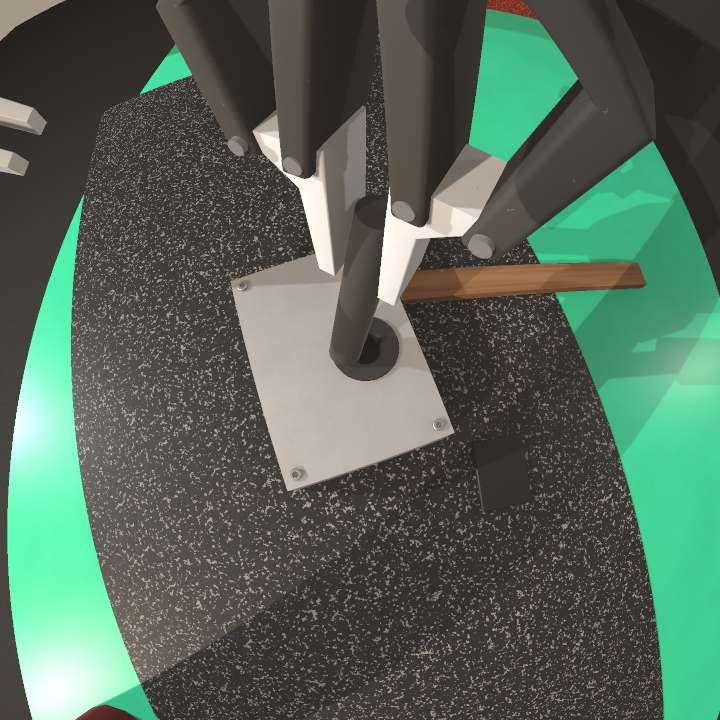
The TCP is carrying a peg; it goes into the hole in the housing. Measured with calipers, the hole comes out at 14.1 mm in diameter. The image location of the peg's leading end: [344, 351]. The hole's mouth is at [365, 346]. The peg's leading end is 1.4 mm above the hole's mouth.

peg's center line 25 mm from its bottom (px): [352, 322]
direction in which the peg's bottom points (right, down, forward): [-0.15, 0.41, 0.90]
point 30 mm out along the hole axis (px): [366, 319]
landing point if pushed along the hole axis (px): [345, 352]
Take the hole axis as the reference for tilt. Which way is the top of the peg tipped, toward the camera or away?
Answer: away
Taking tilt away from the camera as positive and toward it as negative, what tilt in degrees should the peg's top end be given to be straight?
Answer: -7°
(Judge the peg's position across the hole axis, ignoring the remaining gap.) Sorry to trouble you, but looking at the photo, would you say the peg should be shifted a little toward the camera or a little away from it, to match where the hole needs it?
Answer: away
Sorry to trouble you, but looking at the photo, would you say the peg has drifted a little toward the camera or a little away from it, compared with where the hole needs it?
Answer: toward
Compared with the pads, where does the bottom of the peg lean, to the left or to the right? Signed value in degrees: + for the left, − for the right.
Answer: 4
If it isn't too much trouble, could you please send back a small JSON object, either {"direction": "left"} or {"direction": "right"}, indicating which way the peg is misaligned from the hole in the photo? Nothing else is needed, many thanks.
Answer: {"direction": "left"}
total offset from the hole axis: 9.1 mm
